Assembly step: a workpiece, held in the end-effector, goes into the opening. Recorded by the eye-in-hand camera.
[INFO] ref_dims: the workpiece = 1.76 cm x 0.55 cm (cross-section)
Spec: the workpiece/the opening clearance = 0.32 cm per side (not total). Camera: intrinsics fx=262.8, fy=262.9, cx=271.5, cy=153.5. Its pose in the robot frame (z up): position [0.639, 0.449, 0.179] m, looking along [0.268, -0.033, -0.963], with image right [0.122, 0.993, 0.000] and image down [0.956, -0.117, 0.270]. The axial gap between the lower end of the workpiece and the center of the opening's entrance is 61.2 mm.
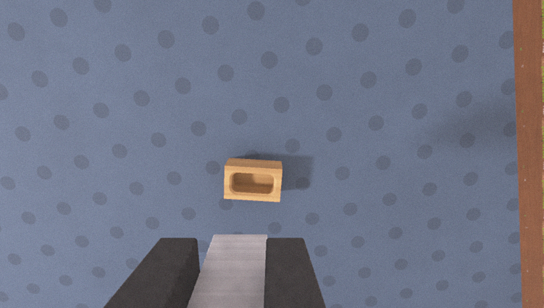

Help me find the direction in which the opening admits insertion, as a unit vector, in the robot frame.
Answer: [0.00, 0.00, -1.00]

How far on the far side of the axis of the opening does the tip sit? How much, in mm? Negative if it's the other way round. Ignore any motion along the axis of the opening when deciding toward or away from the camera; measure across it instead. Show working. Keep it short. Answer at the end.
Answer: Tip at (241, 240), opening at (252, 184)
Gap along the axis ≈ 61.2 mm
Pushed straight in, it lands at (253, 176)
Its miss has a component of 8.0 px towards the camera
Scale that way ≈ 1.67 px/mm
Offset = 8.0 / 1.67 = 4.8 mm
Final answer: -4.8

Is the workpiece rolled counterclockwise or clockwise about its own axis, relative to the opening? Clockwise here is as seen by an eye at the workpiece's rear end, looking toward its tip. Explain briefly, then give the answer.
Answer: Across its tip, its midline runs from (215, 240) to (266, 240)
Matched to the opening, that would run from (215, 239) to (266, 242)
So it's rolled about 4° counterclockwise
Final answer: counterclockwise

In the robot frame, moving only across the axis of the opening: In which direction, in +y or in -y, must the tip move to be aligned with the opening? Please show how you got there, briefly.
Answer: Move right ≈ 0.4 mm, along [0.31, 0.95, 0.00]
Move away from the camera ≈ 4.8 mm, along [0.95, -0.31, 0.00]
y: 0.4 × 0.95 + 4.8 × -0.31 = -1.1 mm
Final answer: -y

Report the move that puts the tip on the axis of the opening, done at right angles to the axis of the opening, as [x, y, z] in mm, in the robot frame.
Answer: [4.7, -1.1, 0.0]

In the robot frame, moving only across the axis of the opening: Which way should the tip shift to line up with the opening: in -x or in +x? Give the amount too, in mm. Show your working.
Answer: Move right ≈ 0.4 mm, along [0.31, 0.95, 0.00]
Move away from the camera ≈ 4.8 mm, along [0.95, -0.31, 0.00]
x: 0.4 × 0.31 + 4.8 × 0.95 = 4.7 mm
Final answer: +x, 4.7 mm
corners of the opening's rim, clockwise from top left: (231, 172), (274, 175), (273, 195), (231, 192)
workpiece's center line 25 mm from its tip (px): (229, 301)
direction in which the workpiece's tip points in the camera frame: [0.00, -0.27, 0.96]
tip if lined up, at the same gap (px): (239, 253)
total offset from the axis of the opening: 4.8 mm
